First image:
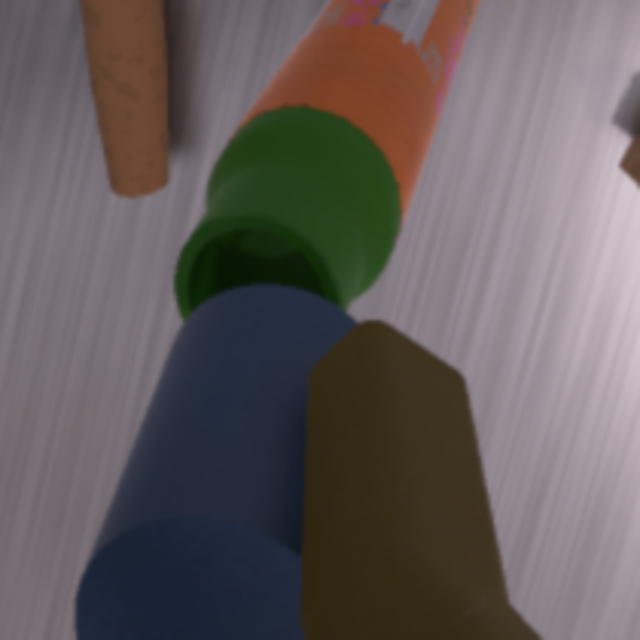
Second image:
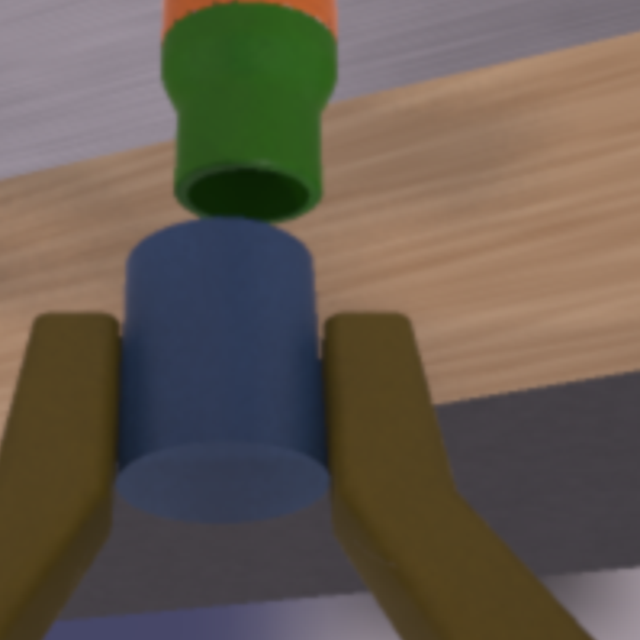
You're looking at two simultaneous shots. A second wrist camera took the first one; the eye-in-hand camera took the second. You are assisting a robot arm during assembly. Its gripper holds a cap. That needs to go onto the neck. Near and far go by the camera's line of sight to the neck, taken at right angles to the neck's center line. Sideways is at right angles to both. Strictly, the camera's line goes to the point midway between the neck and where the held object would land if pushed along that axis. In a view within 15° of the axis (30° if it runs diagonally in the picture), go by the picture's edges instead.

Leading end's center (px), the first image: (280, 385)
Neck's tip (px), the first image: (255, 298)
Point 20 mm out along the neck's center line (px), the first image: (183, 439)
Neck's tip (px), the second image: (248, 196)
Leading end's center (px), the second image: (219, 267)
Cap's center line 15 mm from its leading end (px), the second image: (221, 399)
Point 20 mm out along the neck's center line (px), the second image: (246, 367)
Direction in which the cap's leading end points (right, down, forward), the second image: [-0.02, -0.75, 0.66]
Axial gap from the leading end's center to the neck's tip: 10.7 mm
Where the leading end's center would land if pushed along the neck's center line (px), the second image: (221, 177)
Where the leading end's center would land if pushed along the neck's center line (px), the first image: (311, 314)
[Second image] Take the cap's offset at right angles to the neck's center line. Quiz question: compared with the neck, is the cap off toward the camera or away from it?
Toward it
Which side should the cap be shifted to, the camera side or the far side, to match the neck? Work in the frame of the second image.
The far side, 4.7 mm.
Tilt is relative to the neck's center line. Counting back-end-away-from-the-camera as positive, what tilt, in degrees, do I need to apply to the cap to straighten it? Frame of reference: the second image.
8 degrees
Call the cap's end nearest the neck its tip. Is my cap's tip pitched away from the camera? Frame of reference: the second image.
Yes.
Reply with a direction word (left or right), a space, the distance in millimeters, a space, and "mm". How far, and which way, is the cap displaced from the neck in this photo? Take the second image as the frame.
left 3.1 mm
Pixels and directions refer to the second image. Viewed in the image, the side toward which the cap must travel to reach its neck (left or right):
Right
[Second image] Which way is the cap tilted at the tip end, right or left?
Left
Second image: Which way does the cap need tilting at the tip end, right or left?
Right
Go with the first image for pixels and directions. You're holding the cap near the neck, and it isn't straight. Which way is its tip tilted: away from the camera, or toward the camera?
toward
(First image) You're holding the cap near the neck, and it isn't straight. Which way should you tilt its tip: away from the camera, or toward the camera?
away
